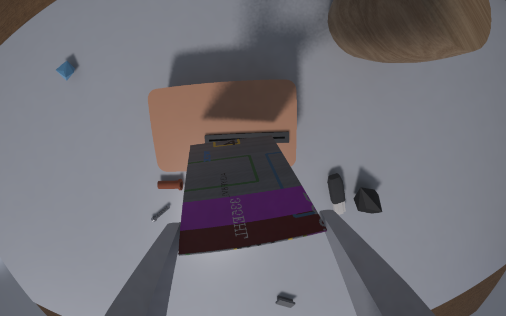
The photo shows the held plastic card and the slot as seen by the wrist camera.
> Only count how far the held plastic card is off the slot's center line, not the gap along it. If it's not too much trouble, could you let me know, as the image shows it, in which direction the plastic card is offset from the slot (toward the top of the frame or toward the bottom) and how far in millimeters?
Toward the top of the frame, 2.4 mm
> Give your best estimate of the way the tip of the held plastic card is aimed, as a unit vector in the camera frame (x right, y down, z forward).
[-0.18, -0.49, 0.86]
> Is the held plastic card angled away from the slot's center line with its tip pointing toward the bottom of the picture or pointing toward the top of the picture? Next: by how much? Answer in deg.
10° up
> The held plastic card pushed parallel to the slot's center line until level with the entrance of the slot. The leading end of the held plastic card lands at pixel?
(233, 135)
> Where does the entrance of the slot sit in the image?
(246, 138)
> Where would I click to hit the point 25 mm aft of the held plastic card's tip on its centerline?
(235, 159)
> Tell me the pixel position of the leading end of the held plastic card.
(231, 140)
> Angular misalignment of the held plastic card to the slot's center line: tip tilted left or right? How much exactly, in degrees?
10° left
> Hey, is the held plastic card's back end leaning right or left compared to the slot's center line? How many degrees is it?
10° right
